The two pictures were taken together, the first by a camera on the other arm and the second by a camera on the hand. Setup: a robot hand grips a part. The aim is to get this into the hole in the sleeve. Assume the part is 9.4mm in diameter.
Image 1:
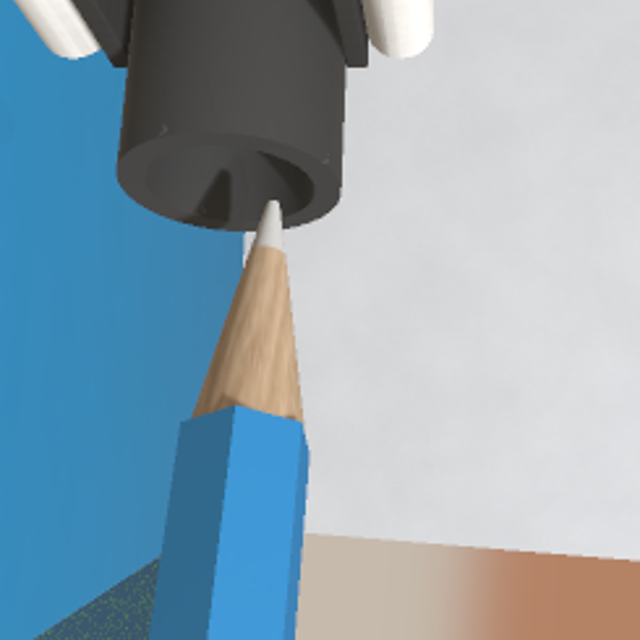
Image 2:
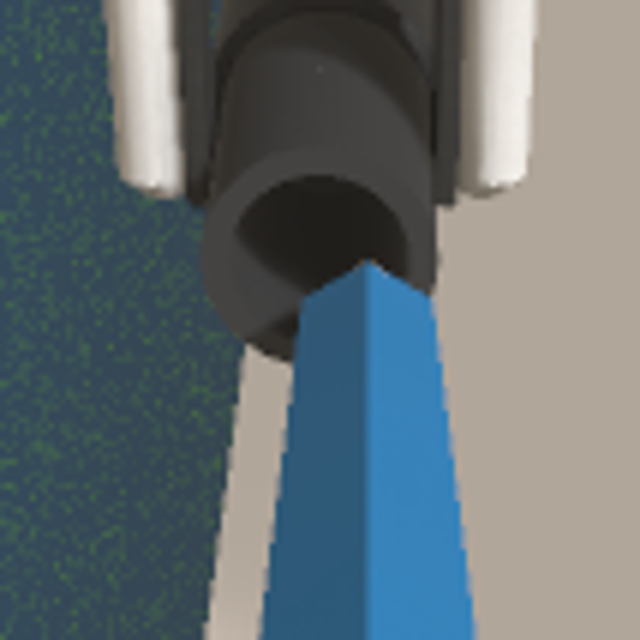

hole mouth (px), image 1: (230,186)
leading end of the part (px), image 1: (273,203)
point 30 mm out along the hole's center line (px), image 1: (202,571)
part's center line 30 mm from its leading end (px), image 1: (232,567)
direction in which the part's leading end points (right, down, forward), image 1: [0.00, -0.84, 0.54]
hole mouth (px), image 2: (319,261)
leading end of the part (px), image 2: (367,268)
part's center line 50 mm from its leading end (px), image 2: (367,478)
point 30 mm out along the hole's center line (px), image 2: (310,474)
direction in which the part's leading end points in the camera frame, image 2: [0.00, -0.35, 0.94]
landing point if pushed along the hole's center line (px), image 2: (367,258)
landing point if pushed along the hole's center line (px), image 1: (274,184)
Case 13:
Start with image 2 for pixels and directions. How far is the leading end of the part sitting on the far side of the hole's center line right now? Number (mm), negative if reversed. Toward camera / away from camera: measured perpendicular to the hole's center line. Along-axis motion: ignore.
0
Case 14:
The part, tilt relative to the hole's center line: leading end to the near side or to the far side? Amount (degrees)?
far side, 13 degrees
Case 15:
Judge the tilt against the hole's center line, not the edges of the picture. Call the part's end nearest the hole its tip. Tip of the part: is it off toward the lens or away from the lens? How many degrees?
Away from the lens, 13°
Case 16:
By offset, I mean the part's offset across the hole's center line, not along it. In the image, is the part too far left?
No
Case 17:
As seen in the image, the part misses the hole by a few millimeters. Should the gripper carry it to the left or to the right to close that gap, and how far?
To the left, 3 mm
